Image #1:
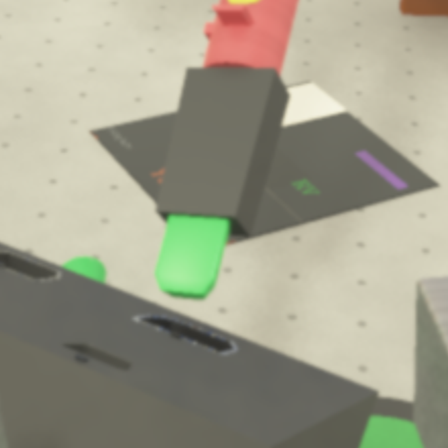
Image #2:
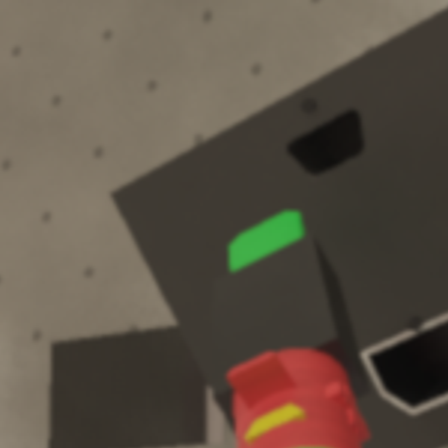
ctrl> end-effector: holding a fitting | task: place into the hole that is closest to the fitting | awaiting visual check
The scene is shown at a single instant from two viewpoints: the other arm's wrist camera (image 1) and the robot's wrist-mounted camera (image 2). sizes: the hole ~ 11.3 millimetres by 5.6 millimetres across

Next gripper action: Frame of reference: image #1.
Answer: Tilt the fitting's rear end 30° toward the viewer, pivoting on its tip. Turn it 4° anticlockwise, as seen from its rear end. Move the fitting 9.8 mm to the left and 2.7 mm toward the viewer. Then push it straight in.

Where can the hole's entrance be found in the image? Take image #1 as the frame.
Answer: (100,355)

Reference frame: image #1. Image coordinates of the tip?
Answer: (184,295)

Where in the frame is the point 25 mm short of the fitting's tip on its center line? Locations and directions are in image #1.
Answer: (222,146)

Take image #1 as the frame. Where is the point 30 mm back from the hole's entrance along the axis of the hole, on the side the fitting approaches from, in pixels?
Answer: (152,161)

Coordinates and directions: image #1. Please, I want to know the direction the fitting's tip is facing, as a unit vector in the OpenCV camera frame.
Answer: [-0.23, 0.95, -0.23]

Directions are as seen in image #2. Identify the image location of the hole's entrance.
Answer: (328,146)

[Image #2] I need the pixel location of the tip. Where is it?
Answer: (269,232)

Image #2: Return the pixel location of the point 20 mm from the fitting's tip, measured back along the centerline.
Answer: (280,314)

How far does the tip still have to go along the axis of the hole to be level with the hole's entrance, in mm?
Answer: 11.8 mm

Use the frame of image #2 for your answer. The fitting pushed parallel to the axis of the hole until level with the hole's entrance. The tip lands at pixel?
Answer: (302,216)

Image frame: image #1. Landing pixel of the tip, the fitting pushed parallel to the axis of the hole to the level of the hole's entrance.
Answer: (164,367)

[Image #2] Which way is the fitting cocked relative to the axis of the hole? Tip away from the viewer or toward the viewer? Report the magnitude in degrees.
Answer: 15° away
